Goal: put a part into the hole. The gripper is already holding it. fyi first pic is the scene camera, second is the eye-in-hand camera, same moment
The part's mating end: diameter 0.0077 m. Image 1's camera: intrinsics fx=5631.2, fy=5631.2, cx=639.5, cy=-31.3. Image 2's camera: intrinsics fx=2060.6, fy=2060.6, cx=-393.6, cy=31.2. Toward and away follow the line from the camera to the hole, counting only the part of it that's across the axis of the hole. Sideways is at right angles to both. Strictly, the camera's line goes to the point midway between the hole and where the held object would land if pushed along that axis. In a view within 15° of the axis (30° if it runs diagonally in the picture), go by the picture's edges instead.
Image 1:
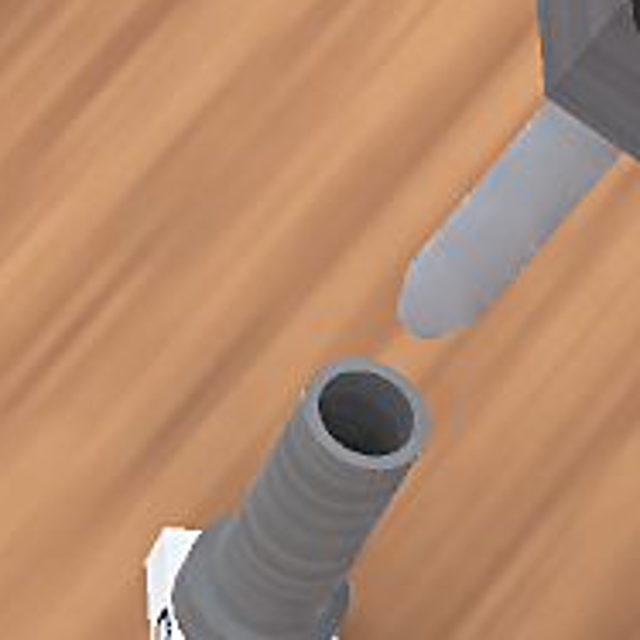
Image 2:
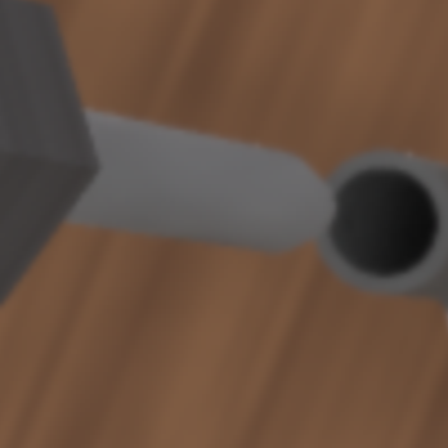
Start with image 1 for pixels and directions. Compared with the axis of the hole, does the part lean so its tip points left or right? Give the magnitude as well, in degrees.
Left, 6.6 degrees
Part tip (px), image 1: (423, 314)
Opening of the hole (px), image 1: (366, 413)
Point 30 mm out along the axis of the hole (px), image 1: (473, 228)
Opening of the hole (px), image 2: (382, 221)
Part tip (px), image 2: (304, 207)
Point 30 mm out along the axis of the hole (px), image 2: (230, 194)
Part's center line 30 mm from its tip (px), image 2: (81, 166)
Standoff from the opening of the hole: 16.4 mm
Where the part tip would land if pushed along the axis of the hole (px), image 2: (382, 221)
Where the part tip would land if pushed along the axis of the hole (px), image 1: (366, 413)
